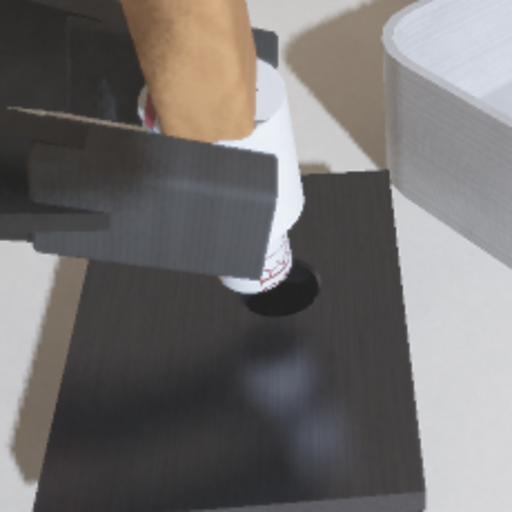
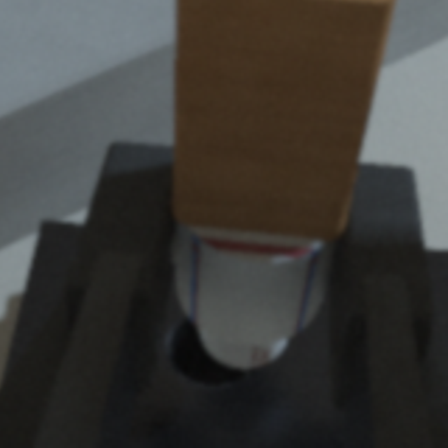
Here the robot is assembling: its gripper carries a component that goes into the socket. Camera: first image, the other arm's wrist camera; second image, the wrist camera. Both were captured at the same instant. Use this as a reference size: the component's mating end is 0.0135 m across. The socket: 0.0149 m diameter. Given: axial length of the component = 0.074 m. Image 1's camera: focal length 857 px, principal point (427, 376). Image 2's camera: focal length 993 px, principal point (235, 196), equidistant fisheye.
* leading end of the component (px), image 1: (254, 266)
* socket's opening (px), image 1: (279, 286)
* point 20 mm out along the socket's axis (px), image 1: (264, 203)
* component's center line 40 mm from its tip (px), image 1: (204, 65)
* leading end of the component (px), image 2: (243, 331)
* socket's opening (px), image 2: (213, 345)
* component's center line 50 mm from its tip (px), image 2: (270, 113)
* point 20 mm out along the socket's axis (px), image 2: (212, 277)
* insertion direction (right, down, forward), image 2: [-0.01, 0.63, 0.78]
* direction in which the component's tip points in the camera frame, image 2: [-0.05, 0.61, 0.79]
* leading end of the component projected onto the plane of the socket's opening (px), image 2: (243, 363)
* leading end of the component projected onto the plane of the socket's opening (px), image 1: (262, 306)

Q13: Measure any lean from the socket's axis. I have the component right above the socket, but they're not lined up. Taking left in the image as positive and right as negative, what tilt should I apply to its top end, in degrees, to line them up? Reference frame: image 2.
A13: 2.8°

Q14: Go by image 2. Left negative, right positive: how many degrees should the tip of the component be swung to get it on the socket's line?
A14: 2.8°

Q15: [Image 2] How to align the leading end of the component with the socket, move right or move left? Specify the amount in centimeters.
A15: left, 0.5 cm

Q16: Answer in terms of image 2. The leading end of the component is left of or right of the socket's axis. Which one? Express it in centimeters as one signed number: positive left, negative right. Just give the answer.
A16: -0.5

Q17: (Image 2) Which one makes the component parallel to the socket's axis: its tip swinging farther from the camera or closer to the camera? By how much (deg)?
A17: closer, 1.4 degrees

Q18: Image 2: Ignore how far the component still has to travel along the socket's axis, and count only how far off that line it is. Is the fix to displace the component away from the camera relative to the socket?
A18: Yes

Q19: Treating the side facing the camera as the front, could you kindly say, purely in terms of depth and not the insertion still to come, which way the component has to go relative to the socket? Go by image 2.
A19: Toward the back
